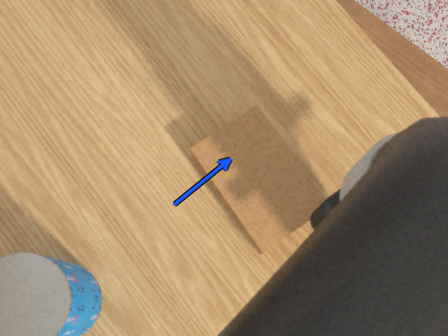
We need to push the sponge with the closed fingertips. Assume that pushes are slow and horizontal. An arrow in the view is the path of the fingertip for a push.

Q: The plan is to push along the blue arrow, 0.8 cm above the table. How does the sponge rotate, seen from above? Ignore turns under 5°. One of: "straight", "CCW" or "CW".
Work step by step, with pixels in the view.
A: The push goes from (175, 203) to (229, 160).
In the view, it goes mostly right.
The center of mass is at (258, 180).
The push's line passes above the center of mass.
Pushing right, above the center of mass, turns it clockwise.
Answer: CW
